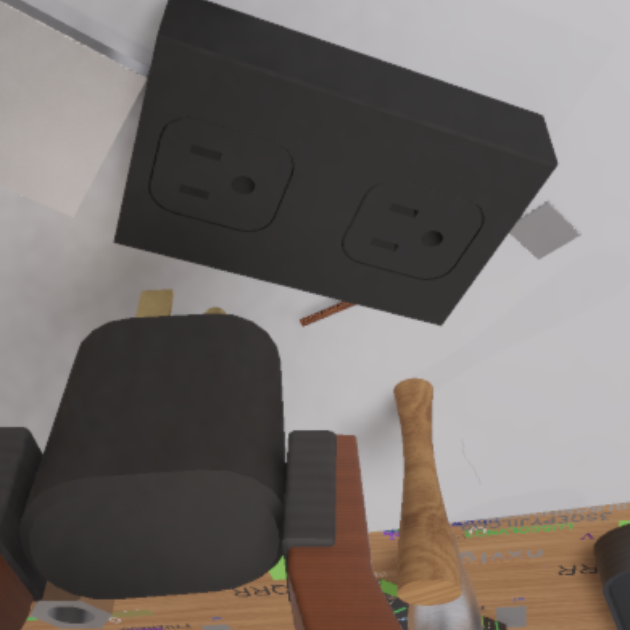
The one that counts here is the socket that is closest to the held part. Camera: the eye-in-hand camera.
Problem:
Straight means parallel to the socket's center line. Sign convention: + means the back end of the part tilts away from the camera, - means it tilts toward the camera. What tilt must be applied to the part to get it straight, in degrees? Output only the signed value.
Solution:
+17
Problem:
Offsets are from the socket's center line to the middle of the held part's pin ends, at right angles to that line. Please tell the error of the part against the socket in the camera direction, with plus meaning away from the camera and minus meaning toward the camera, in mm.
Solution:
+0.8 mm
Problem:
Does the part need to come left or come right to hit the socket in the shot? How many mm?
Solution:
Right, 2.1 mm
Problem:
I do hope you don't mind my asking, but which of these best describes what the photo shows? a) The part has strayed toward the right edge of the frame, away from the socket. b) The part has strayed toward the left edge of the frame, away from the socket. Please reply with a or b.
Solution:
b
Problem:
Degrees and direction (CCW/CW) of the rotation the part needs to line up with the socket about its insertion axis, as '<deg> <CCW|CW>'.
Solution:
20 CW
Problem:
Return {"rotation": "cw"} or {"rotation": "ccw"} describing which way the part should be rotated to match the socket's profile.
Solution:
{"rotation": "cw"}
